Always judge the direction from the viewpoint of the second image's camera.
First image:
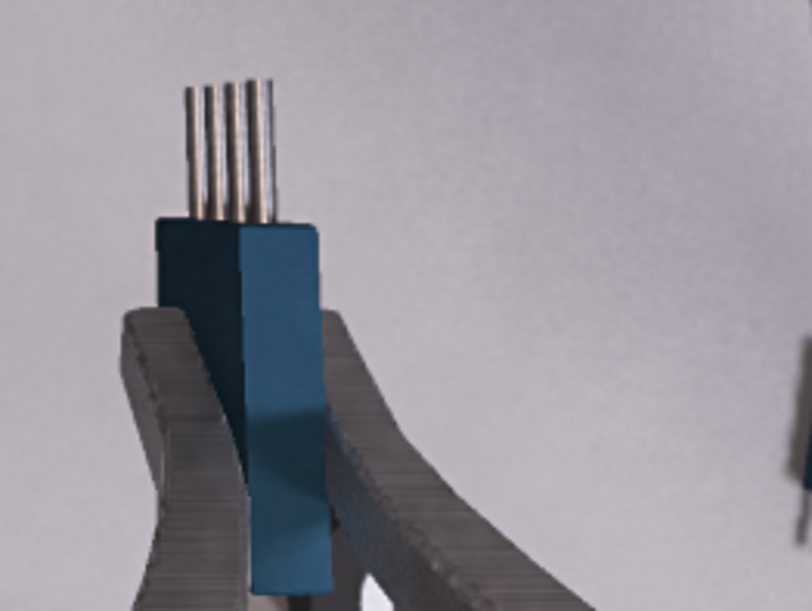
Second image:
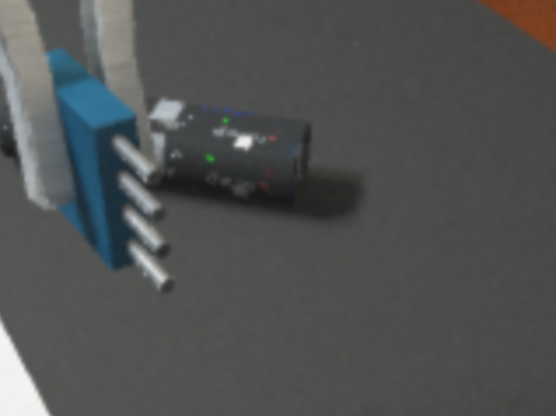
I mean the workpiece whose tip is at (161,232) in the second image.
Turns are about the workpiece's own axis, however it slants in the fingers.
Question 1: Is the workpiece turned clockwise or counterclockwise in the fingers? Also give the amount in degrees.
5.4° counterclockwise

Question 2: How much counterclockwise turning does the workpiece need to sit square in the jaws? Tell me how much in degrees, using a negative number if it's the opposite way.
-5.4
